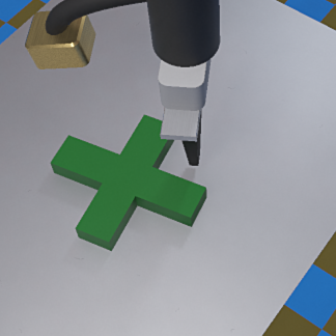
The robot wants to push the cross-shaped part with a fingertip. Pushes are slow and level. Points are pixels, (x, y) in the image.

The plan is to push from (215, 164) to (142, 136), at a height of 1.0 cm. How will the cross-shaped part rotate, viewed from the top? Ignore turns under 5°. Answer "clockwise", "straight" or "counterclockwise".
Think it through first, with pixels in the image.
In the image, it goes mostly left.
The center of mass is at (128, 180).
The push's line passes above the center of mass.
Pushing left, above the center of mass, turns it counterclockwise.
Answer: counterclockwise
